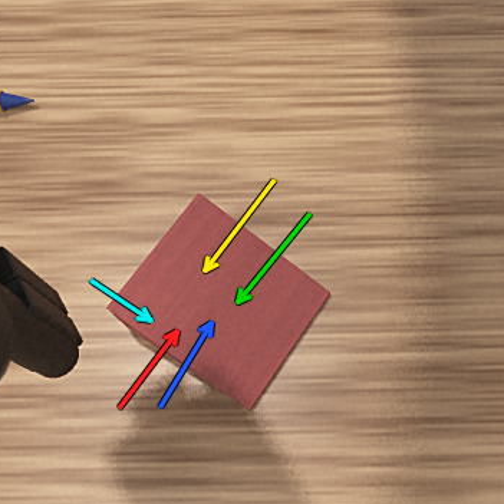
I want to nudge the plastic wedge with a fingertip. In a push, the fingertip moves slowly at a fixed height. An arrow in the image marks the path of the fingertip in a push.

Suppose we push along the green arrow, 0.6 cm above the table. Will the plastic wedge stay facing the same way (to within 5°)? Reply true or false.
false
